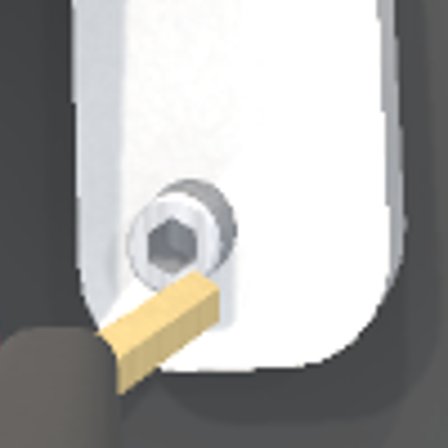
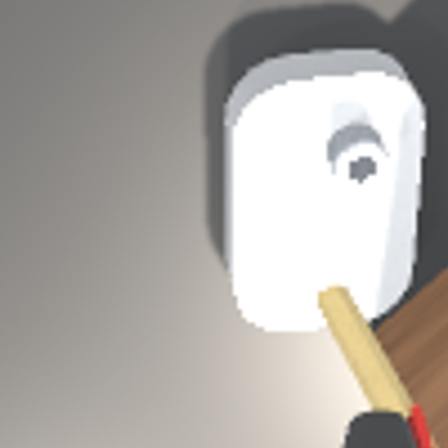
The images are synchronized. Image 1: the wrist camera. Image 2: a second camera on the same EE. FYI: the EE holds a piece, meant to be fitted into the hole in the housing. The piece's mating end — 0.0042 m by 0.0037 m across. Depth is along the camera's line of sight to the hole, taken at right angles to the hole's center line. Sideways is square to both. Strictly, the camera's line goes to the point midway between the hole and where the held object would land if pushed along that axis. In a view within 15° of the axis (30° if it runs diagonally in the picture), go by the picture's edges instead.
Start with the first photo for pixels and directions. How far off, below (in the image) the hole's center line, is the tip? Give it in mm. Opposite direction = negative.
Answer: -3
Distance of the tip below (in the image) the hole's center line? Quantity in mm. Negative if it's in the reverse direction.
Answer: -3
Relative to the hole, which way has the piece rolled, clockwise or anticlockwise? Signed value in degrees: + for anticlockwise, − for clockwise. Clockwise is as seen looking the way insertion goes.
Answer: -3
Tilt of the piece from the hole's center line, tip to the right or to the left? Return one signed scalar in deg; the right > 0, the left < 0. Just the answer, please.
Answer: 7
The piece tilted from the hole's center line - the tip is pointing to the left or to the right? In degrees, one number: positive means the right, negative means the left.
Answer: 7
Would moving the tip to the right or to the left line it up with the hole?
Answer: Left
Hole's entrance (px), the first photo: (172, 246)
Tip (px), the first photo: (195, 302)
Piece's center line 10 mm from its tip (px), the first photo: (131, 347)
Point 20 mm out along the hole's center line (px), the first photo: (86, 328)
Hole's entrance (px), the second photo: (362, 168)
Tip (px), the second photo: (331, 296)
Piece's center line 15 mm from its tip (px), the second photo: (373, 372)
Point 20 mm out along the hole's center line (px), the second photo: (397, 253)
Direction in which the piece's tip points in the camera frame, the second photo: [-0.24, -0.68, 0.69]
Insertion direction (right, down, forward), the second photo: [-0.12, -0.68, 0.73]
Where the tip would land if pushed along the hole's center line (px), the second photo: (294, 192)
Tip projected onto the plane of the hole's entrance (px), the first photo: (281, 208)
